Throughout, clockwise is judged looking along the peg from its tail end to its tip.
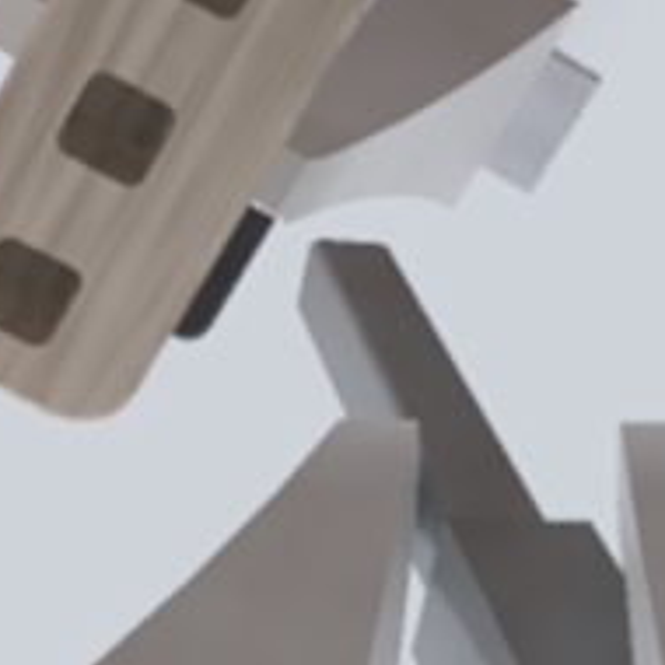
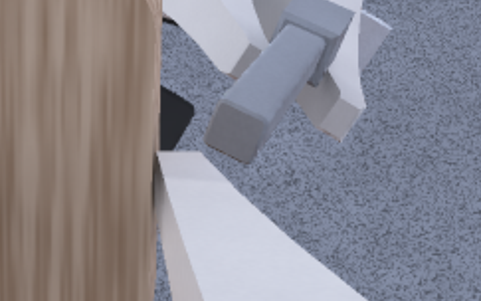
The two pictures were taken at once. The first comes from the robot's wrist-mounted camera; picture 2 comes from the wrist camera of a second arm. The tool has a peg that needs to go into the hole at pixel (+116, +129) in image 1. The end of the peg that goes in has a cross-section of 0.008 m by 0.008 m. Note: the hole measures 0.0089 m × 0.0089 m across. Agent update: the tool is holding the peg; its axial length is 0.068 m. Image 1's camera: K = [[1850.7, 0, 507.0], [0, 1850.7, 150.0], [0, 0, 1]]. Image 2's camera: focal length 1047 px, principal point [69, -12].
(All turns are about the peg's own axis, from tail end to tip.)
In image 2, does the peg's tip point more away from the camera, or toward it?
Toward
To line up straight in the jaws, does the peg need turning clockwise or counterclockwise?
Counterclockwise
